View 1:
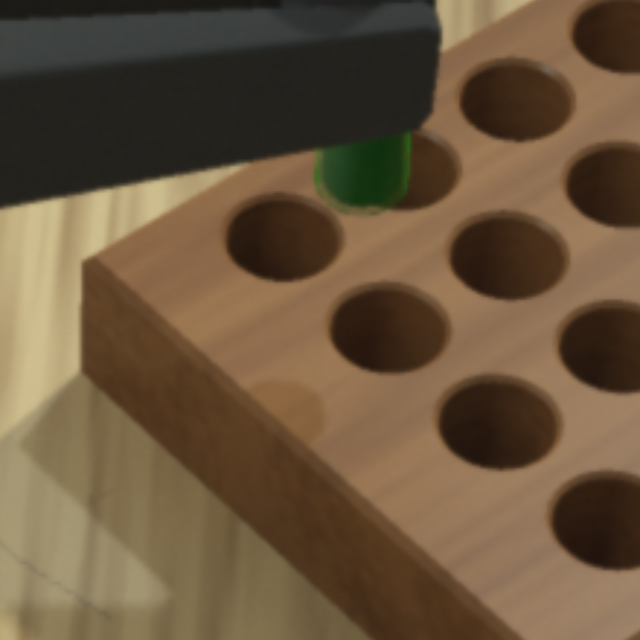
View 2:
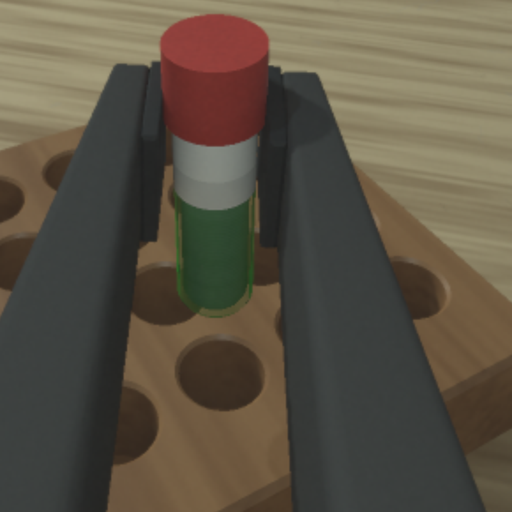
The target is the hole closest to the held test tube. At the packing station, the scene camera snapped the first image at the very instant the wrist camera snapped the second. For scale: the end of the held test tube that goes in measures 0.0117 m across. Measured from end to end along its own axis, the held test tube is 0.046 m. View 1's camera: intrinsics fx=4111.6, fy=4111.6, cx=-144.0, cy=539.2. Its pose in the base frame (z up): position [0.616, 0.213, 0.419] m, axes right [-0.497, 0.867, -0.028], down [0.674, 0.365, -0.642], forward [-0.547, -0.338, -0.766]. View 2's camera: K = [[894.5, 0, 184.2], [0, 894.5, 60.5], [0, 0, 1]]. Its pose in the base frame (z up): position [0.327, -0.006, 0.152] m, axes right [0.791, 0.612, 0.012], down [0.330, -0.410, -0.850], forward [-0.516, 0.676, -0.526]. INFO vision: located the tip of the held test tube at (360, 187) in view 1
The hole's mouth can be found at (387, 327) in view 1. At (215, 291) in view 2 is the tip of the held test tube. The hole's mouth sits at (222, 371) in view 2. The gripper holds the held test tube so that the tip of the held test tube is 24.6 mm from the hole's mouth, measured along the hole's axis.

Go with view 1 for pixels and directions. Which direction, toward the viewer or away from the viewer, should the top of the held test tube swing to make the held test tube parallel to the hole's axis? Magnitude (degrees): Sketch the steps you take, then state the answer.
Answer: Bottom at (360, 187)
10 mm back along its center line: (363, 129)
If it were straight, that would be at (366, 130)
The difference has a component of 1.3 px away from the viewer
At about 5.62 px/mm, that's 1.3 / 5.62 = 0.2 mm
Its top leans asin(0.2 / 10) = 1° that way, so its bottom points toward the viewer
Answer: 1 degree toward
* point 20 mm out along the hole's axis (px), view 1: (398, 220)
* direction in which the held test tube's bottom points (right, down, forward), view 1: [0.06, 0.66, 0.75]
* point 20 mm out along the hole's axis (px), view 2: (226, 289)
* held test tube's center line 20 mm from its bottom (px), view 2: (214, 195)
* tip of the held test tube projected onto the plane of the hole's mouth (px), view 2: (210, 394)
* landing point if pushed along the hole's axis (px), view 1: (348, 320)
